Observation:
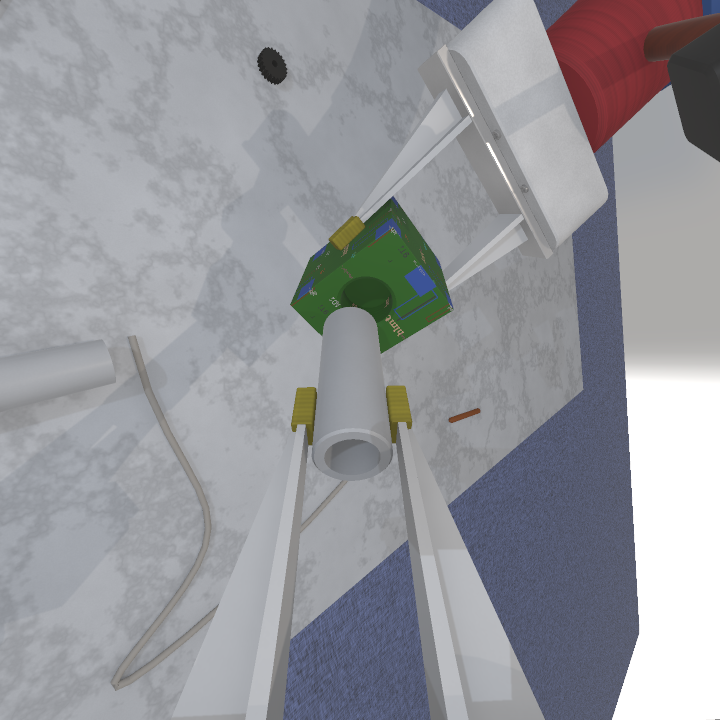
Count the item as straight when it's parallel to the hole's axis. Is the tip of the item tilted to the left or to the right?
The tip is tilted to the left.
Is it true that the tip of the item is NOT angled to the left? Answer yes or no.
no
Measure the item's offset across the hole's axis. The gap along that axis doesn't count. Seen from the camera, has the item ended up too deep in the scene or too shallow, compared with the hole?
Too deep
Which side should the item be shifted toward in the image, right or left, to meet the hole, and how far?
Right, 7 mm
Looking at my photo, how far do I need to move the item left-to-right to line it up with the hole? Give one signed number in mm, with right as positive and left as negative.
+7 mm
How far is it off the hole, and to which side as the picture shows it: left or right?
7 mm to the left
